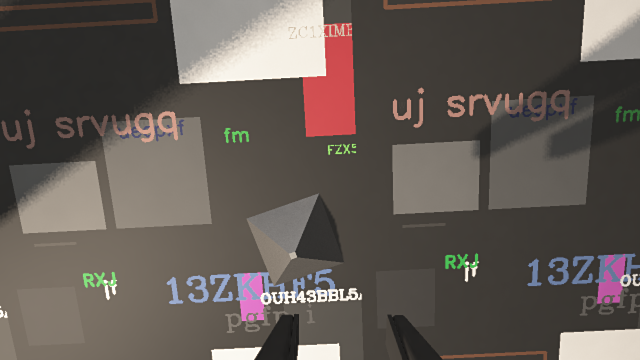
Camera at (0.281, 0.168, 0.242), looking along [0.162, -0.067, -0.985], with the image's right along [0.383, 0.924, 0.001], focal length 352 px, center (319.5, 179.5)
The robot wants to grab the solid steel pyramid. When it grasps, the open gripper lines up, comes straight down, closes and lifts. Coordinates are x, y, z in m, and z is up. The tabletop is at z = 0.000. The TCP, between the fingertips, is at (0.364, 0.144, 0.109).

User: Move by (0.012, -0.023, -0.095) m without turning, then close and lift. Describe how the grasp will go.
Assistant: A finger hits the solid steel pyramid on the way in.

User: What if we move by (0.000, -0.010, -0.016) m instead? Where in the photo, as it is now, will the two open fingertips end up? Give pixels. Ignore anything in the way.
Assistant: (281, 315) and (359, 316)

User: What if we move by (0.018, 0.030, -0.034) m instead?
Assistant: (370, 298) and (440, 299)
